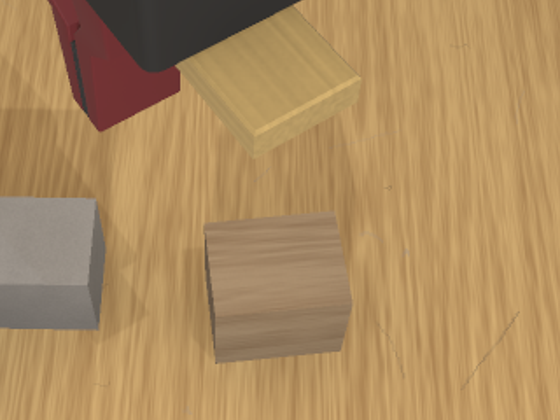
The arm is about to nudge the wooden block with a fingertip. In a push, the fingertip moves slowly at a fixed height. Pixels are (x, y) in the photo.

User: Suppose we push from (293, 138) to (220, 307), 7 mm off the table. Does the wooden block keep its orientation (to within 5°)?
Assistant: No
